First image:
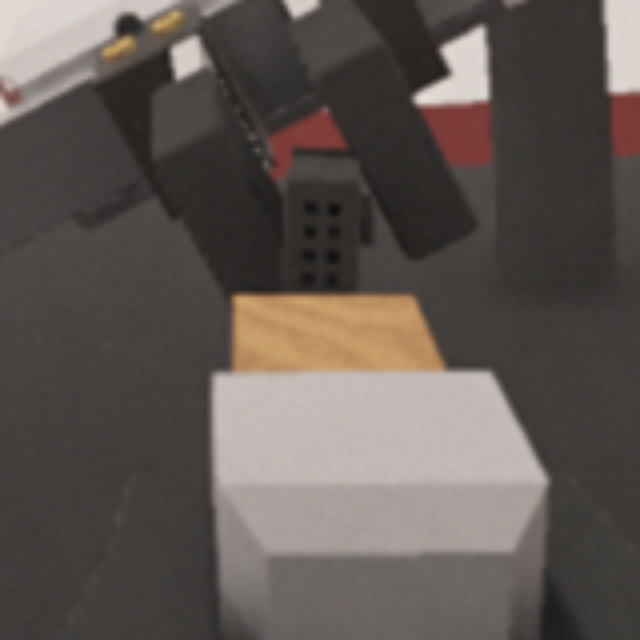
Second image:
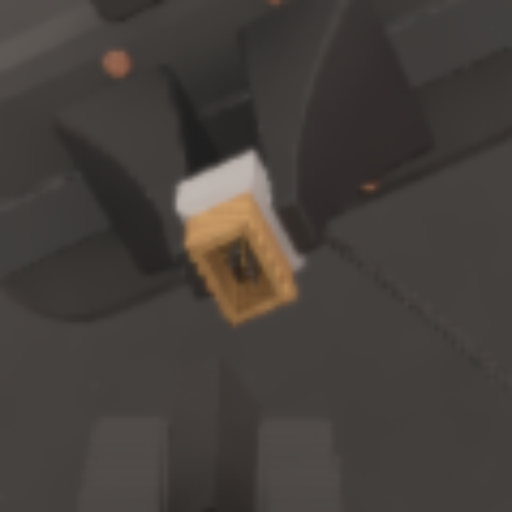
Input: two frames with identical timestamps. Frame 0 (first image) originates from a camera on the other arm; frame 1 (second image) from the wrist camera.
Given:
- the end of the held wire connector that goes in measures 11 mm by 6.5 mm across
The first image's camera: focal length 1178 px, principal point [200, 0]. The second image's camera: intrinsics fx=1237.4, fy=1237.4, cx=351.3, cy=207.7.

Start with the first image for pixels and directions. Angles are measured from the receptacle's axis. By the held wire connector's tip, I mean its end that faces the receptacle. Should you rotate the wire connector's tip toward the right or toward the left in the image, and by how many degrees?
Toward the right, 4°

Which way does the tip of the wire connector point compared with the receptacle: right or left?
Left

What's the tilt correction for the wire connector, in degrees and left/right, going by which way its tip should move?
4° right

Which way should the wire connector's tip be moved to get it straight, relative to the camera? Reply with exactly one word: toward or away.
away

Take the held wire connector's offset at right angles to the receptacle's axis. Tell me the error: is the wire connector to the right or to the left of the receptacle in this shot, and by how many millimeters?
To the right, 3.0 millimeters

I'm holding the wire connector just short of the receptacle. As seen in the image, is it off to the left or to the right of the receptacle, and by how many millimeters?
To the right, 3.0 mm

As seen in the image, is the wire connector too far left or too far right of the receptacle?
Too far right

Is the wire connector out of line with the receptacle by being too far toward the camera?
No

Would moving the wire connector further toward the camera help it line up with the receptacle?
Yes

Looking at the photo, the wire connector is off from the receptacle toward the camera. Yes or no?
No
